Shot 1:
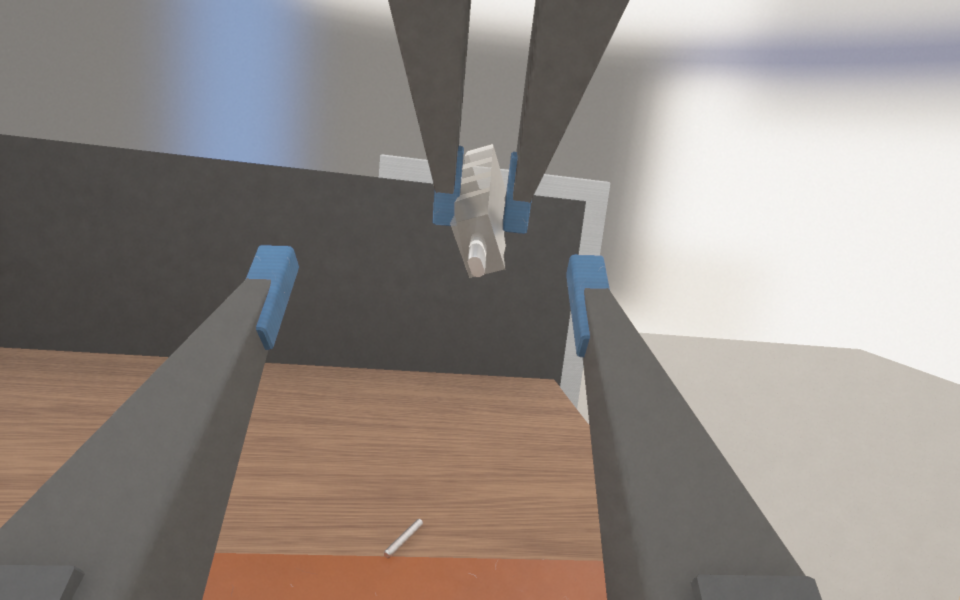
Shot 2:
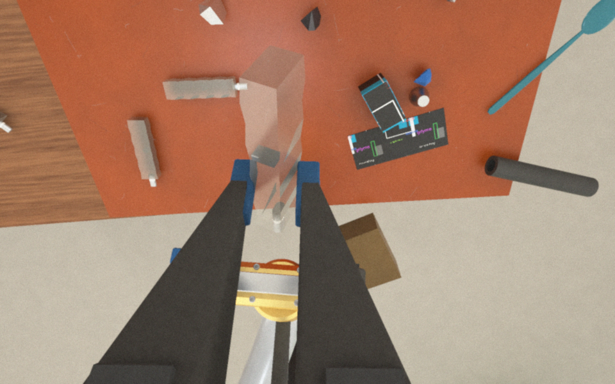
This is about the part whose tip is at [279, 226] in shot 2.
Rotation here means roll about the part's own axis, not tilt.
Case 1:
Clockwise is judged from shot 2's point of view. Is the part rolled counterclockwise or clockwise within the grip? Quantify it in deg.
22° clockwise
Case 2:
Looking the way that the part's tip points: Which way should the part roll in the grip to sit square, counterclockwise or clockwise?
counterclockwise
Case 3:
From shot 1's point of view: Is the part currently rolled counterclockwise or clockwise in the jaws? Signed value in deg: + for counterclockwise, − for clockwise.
22
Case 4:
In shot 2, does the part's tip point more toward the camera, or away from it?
away
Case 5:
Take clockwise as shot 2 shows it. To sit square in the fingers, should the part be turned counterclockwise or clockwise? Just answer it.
counterclockwise
